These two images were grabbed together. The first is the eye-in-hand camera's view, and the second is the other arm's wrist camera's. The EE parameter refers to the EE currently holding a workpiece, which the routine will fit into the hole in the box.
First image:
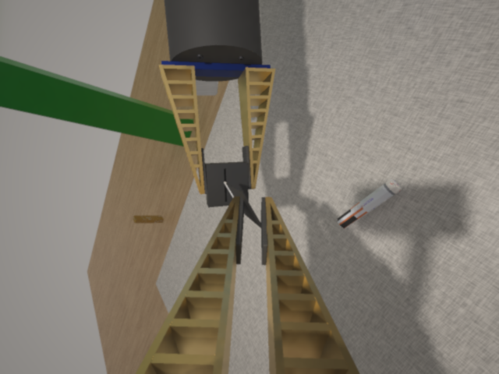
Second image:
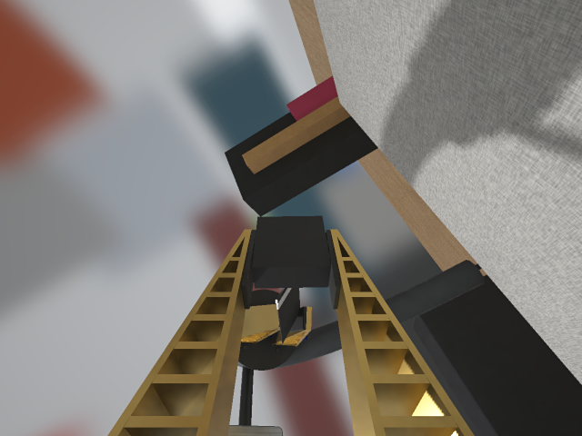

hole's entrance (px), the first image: (225, 185)
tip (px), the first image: (232, 196)
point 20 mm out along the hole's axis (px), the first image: (229, 189)
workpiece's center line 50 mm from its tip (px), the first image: (252, 211)
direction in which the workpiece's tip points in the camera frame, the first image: [-0.32, -0.14, 0.94]
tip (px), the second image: (287, 282)
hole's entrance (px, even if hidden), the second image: (286, 259)
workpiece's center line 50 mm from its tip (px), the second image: (291, 324)
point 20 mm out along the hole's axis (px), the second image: (286, 281)
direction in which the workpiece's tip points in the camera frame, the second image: [-0.05, -0.78, -0.62]
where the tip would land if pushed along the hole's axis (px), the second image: (287, 252)
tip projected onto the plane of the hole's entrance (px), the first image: (226, 191)

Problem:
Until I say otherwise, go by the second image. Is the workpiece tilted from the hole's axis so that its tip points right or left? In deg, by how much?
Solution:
left, 3 degrees

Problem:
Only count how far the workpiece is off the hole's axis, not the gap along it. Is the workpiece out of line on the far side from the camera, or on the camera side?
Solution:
On the far side from the camera, 5.2 mm.

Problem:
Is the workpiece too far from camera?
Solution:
Yes

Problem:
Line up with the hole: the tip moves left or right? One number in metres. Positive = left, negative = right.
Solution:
0.0004

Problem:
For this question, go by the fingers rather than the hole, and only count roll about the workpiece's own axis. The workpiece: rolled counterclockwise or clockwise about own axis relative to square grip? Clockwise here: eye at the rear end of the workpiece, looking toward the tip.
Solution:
counterclockwise

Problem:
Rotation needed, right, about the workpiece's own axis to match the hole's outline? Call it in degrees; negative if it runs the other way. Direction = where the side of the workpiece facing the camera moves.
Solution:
28
